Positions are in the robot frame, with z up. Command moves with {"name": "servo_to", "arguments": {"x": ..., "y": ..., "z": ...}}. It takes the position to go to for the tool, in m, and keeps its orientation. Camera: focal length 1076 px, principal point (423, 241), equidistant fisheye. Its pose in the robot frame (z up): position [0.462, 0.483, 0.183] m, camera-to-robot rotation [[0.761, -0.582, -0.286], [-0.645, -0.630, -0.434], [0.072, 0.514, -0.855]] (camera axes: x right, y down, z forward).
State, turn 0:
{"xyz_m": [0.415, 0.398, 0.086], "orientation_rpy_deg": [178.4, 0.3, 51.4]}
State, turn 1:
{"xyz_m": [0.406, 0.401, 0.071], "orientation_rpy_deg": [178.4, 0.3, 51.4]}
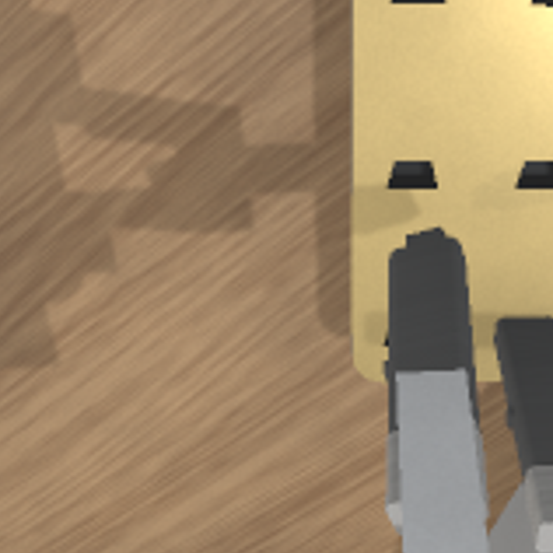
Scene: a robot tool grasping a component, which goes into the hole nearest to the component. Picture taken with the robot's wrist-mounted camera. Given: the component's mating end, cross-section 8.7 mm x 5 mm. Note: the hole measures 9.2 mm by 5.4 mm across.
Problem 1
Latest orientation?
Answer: [178.4, 0.3, 51.4]

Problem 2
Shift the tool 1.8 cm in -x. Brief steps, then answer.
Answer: Now at [0.406, 0.401, 0.071]
Move by [-0.018, 0.000, 0.000]
x: 0.406 - 0.018 = 0.388
y: 0.401 + 0.000 = 0.401
z: 0.071 + 0.000 = 0.071
So: {"name": "servo_to", "arguments": {"x": 0.388, "y": 0.401, "z": 0.071}}

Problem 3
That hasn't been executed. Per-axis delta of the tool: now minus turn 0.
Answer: [-0.009, 0.003, -0.015]

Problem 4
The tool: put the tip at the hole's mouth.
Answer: {"name": "servo_to", "arguments": {"x": 0.409, "y": 0.408, "z": 0.061}}
